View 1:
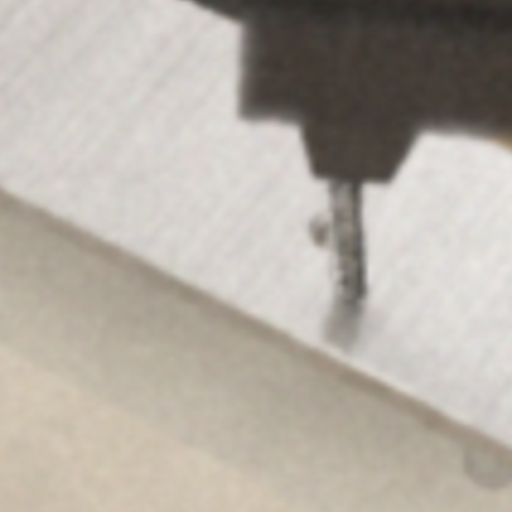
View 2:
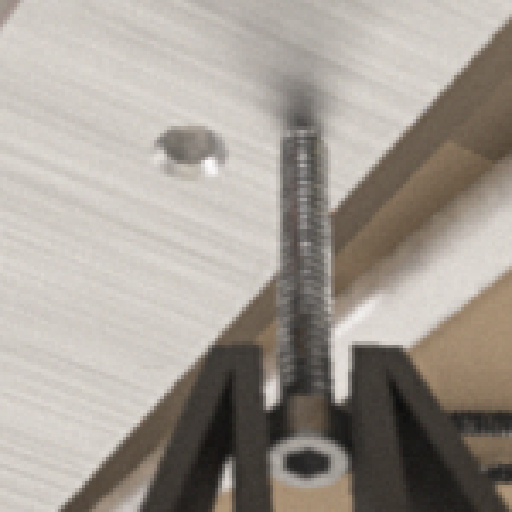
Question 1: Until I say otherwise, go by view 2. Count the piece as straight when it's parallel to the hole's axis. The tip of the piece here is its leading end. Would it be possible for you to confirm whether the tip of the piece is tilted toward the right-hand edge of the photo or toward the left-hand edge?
It is tilted toward the right-hand edge.
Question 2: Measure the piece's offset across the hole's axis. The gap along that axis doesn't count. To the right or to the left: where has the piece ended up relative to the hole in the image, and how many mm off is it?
To the right, 6.8 mm
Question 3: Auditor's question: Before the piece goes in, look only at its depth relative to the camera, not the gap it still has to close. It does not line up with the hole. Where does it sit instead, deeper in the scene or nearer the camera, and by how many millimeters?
Nearer the camera, 1.1 mm
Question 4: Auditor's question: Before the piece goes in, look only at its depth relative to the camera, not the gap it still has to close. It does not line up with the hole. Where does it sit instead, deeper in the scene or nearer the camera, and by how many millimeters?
Nearer the camera, 1.1 mm
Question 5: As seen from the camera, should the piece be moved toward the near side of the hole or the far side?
far
